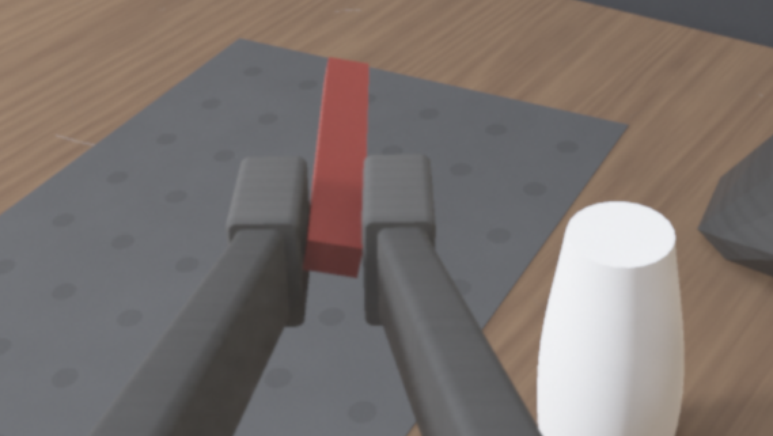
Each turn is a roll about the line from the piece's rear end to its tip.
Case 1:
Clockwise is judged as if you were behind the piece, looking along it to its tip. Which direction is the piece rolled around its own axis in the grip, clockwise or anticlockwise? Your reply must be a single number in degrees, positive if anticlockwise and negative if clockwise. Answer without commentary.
-12
